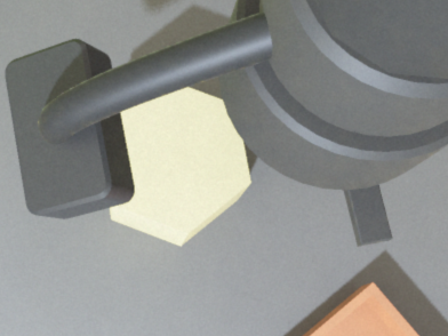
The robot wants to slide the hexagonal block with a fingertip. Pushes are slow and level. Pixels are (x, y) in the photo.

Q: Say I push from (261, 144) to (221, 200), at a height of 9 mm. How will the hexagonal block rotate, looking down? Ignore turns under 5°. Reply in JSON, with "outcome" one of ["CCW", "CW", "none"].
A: {"outcome": "CW"}
